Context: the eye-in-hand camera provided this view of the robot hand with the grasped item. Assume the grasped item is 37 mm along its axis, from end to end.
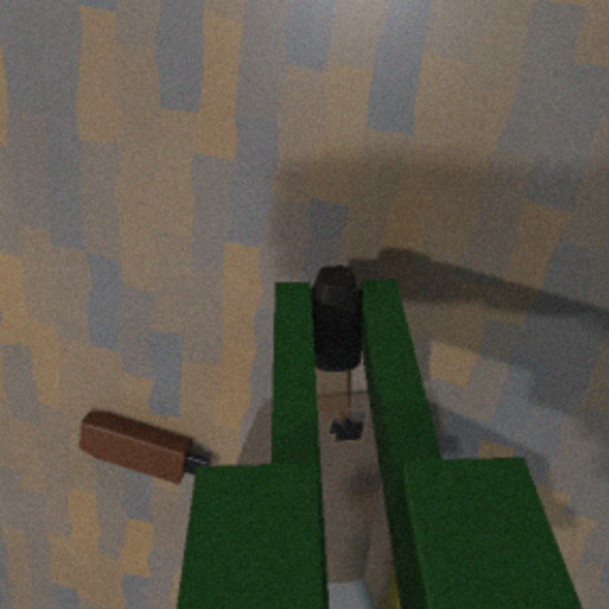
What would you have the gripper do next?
Tilt the grasped item's back end 15° to the left and 5° away from the viewer, pivoting on its tip. Roll it 13° clockwise, as seen from its back end. Shift the grasped item 2 mm to the right and 7 mm away from the viewer. Then guide it straight in.
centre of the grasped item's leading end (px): [335, 405]
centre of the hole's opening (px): [351, 425]
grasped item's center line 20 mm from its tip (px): [335, 338]
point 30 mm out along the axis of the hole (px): [319, 332]
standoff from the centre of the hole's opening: 13 mm
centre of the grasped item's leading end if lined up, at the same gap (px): [338, 386]
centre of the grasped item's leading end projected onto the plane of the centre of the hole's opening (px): [349, 444]
